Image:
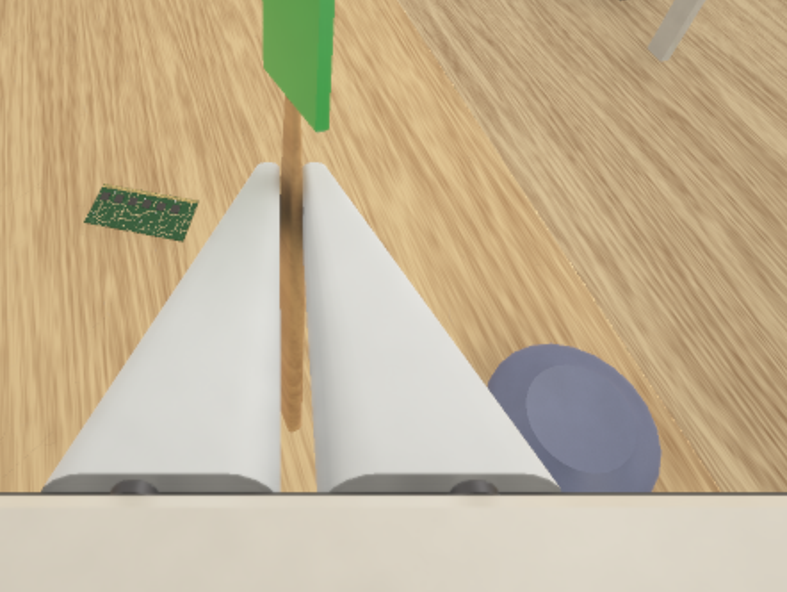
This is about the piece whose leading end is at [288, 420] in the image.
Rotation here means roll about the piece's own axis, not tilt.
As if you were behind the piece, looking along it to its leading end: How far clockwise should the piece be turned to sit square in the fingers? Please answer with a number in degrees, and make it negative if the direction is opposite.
18
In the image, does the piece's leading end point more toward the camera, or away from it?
Away
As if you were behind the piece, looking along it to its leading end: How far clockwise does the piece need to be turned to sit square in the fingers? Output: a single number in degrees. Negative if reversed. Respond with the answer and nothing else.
18
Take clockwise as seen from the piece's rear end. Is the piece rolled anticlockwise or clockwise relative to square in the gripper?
Anticlockwise
